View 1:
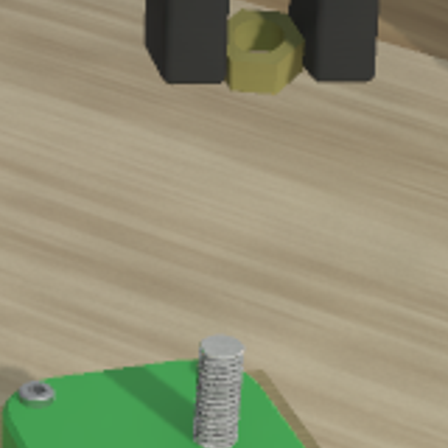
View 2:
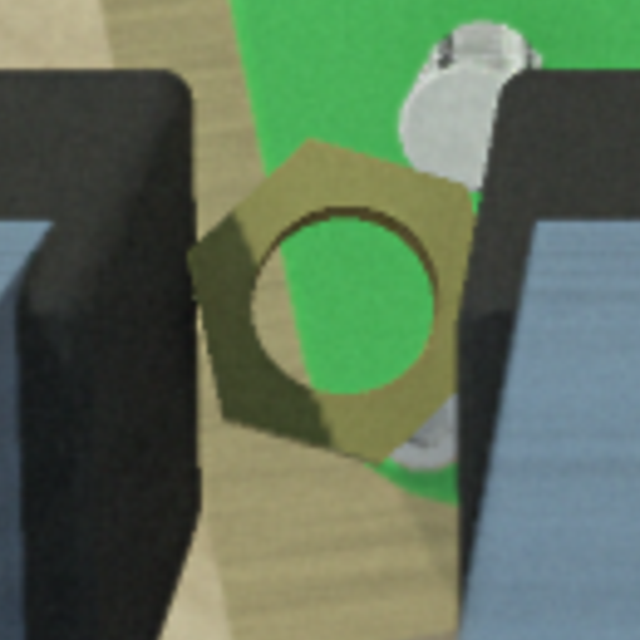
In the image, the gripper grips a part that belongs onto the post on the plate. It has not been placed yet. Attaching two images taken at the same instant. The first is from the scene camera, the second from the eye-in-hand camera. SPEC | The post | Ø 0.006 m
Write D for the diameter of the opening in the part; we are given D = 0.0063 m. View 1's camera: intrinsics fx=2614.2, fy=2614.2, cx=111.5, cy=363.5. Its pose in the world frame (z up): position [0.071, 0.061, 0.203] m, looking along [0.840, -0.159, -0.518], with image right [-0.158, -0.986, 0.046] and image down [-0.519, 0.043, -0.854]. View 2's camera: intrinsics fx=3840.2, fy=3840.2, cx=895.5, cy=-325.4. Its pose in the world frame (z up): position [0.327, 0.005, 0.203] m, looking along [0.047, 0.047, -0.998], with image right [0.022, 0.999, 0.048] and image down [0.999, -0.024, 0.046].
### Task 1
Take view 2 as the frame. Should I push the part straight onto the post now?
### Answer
Not yet. Swing the part's back end 6.6 degrees to the left and 15.6 degrees toward the bottom of the picture, pivoting on its leading end. Move the part 1.7 mm to the right. Then slide it straight on.
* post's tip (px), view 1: [222, 345]
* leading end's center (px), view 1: [258, 68]
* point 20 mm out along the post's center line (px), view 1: [232, 209]
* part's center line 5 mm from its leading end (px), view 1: [258, 36]
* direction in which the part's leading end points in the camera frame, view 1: [0.03, 0.67, 0.74]
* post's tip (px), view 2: [465, 129]
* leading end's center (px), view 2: [342, 309]
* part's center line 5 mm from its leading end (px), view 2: [346, 299]
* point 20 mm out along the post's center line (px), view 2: [433, 212]
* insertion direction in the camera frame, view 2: [-0.05, -0.05, 1.00]
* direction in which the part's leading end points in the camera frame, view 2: [-0.16, 0.23, 0.96]
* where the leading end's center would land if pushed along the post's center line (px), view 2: [426, 124]
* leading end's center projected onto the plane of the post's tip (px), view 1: [235, 346]
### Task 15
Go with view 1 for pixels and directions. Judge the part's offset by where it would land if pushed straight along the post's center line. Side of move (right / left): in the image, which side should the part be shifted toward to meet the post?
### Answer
Left
